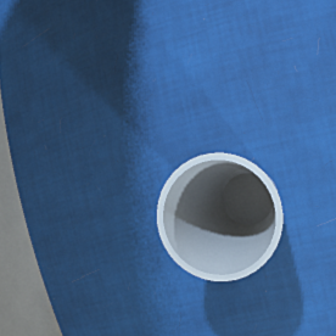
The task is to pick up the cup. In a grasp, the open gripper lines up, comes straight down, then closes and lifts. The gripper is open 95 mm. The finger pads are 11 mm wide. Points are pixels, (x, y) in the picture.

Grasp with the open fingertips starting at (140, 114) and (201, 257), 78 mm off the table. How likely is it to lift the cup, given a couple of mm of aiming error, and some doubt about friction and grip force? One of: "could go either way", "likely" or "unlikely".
unlikely
